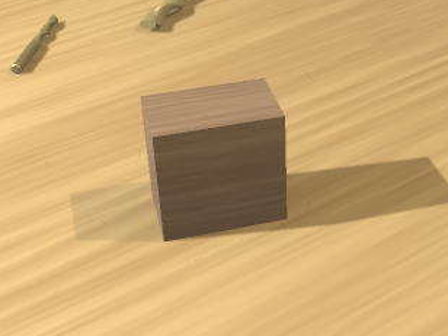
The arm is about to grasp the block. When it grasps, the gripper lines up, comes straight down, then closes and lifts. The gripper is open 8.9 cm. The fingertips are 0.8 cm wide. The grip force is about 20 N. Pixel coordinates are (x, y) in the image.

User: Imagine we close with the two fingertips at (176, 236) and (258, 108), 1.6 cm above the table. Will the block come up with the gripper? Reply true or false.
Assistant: true
